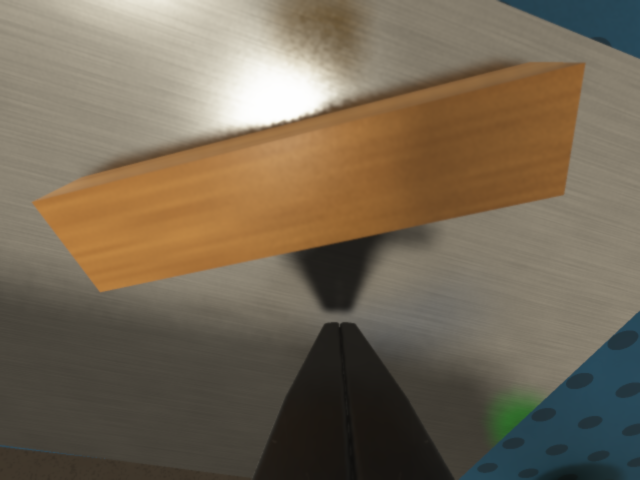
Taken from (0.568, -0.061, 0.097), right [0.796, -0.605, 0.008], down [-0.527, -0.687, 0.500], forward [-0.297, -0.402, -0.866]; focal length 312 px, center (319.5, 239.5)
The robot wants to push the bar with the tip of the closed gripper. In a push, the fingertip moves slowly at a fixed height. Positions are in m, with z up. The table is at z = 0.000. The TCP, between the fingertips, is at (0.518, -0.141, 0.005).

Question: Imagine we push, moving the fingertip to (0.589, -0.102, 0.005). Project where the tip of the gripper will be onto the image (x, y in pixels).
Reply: (460, 139)

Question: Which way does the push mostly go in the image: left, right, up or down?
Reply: up

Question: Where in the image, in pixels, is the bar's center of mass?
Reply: (299, 185)

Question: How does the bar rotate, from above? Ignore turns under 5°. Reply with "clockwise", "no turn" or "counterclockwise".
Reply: counterclockwise
